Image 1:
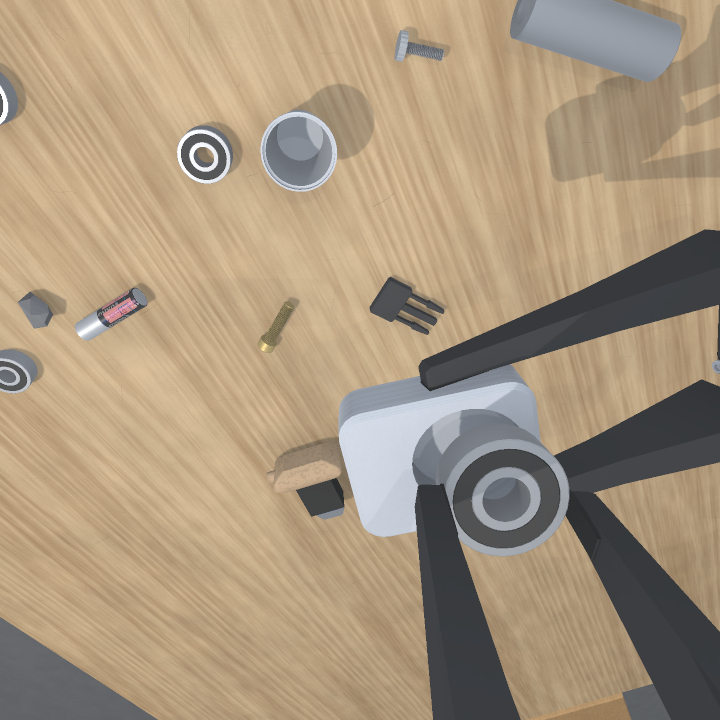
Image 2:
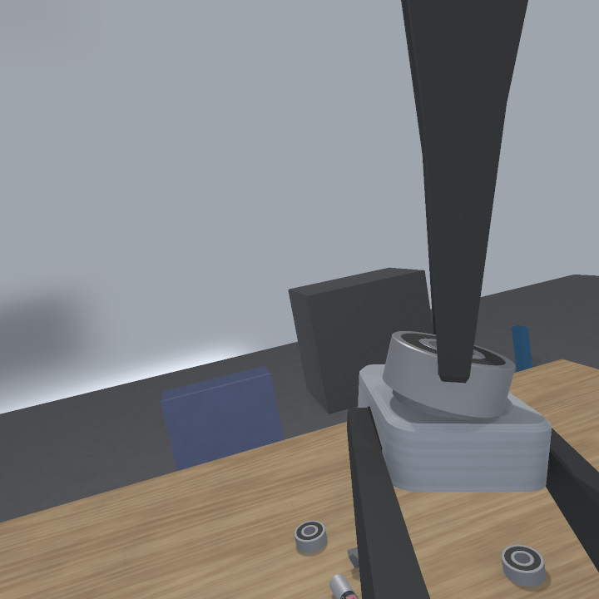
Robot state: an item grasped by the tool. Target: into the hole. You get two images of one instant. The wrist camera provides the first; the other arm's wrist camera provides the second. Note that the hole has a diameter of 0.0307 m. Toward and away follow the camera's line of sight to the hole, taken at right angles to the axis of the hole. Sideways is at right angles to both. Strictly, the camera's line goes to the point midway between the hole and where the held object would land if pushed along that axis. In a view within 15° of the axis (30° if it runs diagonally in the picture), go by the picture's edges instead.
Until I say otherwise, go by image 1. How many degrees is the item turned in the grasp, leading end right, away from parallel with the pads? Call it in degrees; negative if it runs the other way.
+2
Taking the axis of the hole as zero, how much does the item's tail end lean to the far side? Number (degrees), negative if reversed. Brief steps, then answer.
Leading end at (494, 478)
10 mm back along its center line: (504, 496)
If it were straight, that would be at (504, 502)
The difference has a component of 5.5 px to the near side
At about 3.37 px/mm, that's 5.5 / 3.37 = 1.6 mm
Its tail end leans asin(1.6 / 10) = 9° that way, so its leading end points to the far side
Final answer: -9
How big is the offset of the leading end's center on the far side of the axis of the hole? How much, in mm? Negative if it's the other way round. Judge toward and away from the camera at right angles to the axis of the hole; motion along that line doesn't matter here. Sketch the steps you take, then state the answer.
Image 1: leading end at (494, 478), hole at (470, 461)
Image 2: leading end at (440, 391), hole at (450, 396)
Let g be the gap along the axis, d the offset away from image 1's camera, and s the offset to the right in image 1
s ≈ 3.7 mm
In image 1 it looks 6.2 mm out along the axis: 0.58 g + 0.82 d - 0.02 s = 6.2
In image 2 it looks 1.1 mm out along the axis: 0.95 g - 0.18 d - 0.27 s = 1.1
Solving: g = 3.2 mm, d = 5.4 mm
Final answer: +5.4
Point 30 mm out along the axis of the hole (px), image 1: (502, 539)
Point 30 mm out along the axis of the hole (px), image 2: (457, 285)
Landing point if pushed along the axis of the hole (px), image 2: (439, 403)
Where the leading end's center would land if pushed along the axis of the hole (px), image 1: (490, 471)
